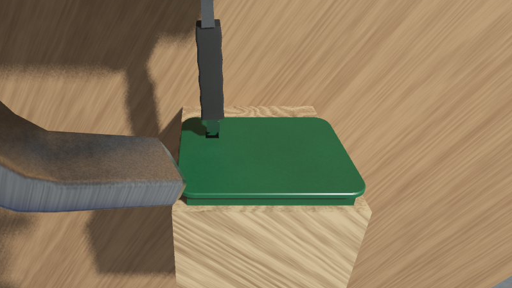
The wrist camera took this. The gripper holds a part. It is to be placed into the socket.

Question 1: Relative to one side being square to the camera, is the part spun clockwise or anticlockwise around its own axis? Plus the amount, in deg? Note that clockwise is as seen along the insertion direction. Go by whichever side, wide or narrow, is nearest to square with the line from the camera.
Can't tell exactly from this view: probably between 13° clockwise and 24° anticlockwise. I'd look again from closer, or from another side.

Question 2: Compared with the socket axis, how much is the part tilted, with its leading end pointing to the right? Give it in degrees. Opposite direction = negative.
3

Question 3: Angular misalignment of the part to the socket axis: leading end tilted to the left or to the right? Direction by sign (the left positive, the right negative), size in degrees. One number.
-3

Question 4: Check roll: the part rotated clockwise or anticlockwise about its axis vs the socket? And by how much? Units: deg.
Hard to tell from this view: somewhere between 18° clockwise and 19° anticlockwise. I'd look again from closer, or from another side.

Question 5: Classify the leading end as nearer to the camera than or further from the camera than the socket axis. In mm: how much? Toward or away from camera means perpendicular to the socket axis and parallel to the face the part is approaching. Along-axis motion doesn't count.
1.9 mm nearer

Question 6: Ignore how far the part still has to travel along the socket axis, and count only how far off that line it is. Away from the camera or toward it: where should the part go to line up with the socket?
Away from it

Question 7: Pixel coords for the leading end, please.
[213, 128]

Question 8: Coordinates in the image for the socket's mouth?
[212, 134]

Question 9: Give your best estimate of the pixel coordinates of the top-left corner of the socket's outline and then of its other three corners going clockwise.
[205, 131], [218, 131], [219, 138], [205, 138]

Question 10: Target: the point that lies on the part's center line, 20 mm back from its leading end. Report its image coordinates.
[210, 76]

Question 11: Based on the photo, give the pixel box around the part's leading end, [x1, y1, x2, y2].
[207, 125, 219, 132]

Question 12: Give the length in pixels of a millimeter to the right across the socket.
2.7

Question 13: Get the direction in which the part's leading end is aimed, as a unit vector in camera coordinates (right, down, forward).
[0.06, 0.84, 0.54]

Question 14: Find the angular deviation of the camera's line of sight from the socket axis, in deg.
59

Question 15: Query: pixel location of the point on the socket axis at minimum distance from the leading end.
[212, 126]

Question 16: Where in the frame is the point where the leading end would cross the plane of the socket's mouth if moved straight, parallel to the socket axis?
[213, 137]

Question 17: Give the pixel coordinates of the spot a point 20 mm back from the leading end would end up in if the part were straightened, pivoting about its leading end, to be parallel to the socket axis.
[214, 76]
